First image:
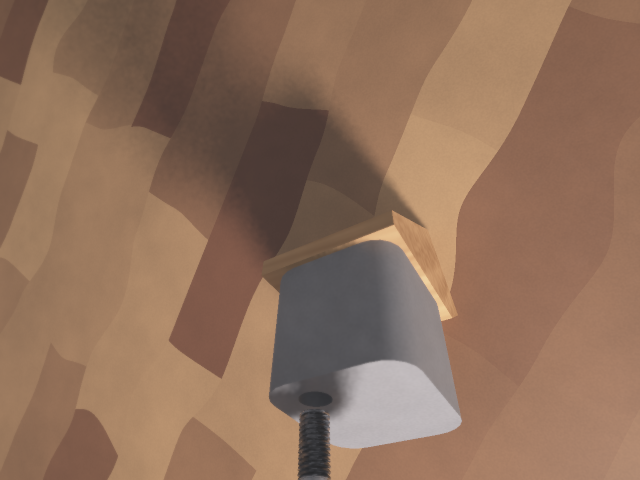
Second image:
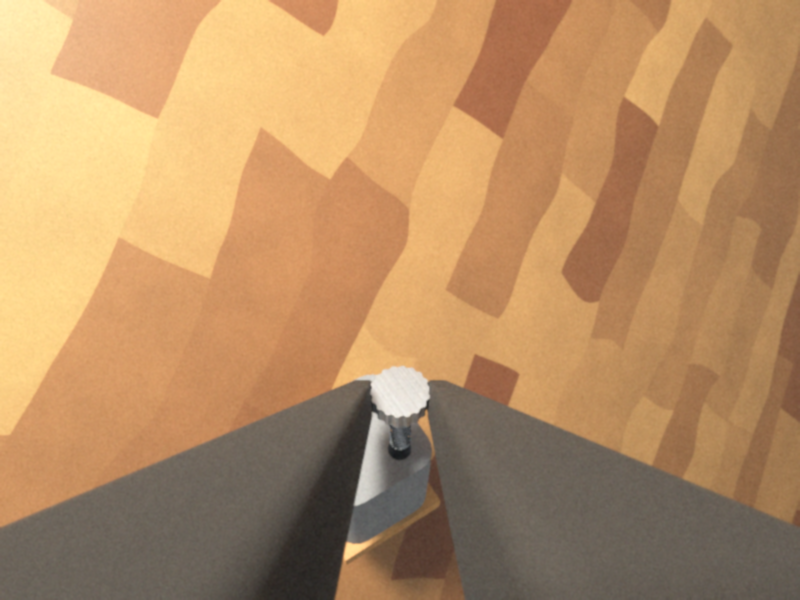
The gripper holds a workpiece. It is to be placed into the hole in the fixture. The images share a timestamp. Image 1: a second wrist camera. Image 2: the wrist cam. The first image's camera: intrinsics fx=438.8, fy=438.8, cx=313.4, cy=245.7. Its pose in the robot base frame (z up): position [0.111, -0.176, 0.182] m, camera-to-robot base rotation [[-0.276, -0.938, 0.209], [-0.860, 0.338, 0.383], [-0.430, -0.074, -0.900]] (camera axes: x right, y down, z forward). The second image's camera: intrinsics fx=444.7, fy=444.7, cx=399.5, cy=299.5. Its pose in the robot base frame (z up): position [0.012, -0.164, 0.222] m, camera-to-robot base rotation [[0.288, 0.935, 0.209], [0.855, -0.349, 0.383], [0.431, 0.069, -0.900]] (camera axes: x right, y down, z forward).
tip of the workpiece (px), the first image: (314, 415)
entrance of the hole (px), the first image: (315, 399)
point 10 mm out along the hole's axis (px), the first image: (314, 439)
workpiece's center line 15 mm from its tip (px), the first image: (314, 478)
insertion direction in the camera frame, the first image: [0.03, -0.72, 0.69]
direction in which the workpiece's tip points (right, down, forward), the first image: [0.01, -0.70, 0.71]
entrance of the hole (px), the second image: (399, 448)
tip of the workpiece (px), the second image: (400, 440)
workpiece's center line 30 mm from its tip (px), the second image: (400, 395)
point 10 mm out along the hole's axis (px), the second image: (400, 435)
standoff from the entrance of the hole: 3 mm
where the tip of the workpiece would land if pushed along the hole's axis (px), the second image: (399, 444)
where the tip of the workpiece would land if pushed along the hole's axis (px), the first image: (314, 402)
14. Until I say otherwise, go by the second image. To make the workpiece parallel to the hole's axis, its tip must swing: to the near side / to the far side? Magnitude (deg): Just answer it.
near side, 1 deg
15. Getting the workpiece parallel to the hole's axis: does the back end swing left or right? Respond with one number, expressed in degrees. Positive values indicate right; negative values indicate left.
1
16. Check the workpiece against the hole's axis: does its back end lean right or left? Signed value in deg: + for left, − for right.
1
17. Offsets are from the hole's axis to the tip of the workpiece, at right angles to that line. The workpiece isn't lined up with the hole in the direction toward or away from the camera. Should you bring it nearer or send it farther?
Nearer
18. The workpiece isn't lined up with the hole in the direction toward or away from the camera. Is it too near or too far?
Too far
